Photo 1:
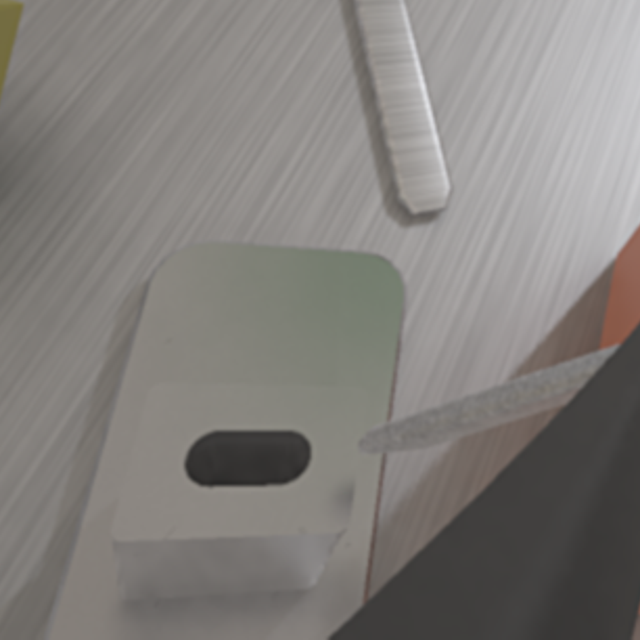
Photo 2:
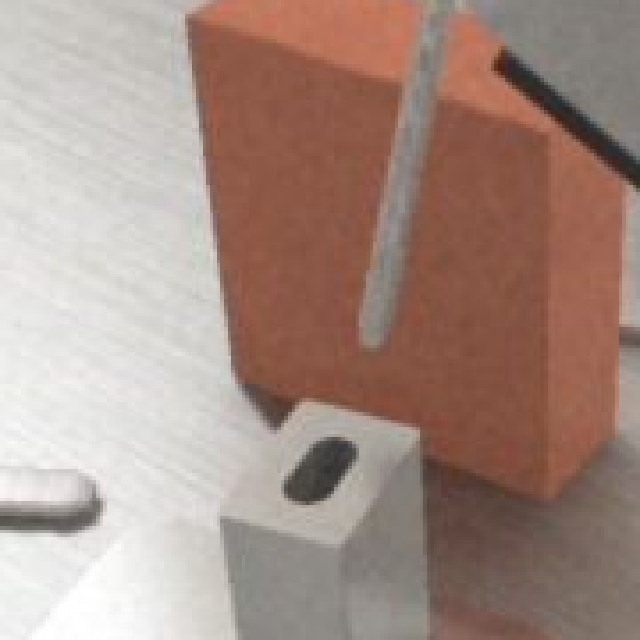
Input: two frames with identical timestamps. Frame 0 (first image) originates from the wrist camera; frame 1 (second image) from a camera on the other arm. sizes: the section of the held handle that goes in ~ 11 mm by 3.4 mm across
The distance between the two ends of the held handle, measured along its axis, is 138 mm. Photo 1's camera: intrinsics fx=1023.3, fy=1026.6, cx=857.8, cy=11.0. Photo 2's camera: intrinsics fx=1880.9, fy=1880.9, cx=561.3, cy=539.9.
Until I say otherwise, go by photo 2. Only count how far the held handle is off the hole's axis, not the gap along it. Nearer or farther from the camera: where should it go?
nearer
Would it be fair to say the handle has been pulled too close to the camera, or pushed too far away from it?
pushed
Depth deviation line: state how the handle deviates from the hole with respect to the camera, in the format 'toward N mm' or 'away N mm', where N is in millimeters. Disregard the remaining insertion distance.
away 12 mm
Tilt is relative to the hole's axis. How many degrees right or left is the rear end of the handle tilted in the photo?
15° right.
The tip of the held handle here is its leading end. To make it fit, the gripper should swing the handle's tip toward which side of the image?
Right
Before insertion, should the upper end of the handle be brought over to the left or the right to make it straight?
left
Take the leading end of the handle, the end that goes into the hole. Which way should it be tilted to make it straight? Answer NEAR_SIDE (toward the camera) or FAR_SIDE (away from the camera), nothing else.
FAR_SIDE
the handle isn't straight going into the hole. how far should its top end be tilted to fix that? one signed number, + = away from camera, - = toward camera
-31°
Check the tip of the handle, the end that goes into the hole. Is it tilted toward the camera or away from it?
Toward the camera
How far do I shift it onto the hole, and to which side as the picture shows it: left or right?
8 mm to the left
